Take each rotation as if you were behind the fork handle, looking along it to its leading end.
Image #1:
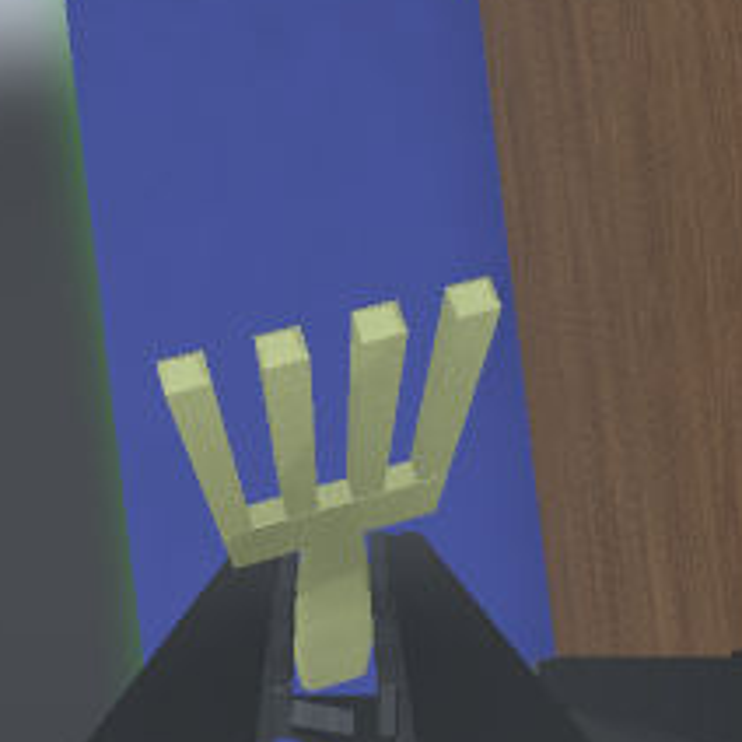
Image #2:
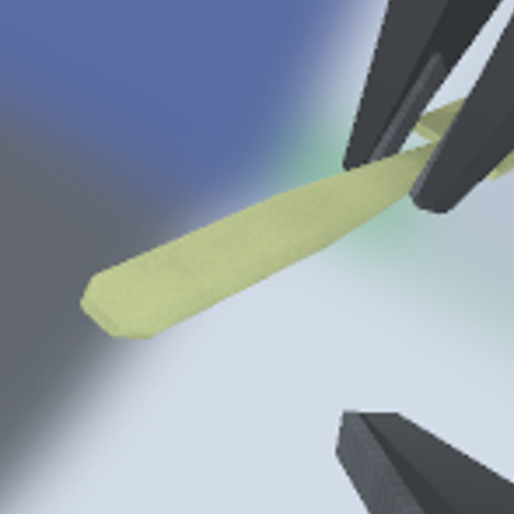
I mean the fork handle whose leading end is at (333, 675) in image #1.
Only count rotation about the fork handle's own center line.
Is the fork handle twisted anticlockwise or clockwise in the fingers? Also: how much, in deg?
15° anticlockwise
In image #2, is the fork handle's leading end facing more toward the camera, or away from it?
toward
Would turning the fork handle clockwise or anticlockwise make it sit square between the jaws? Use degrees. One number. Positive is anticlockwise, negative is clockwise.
-15
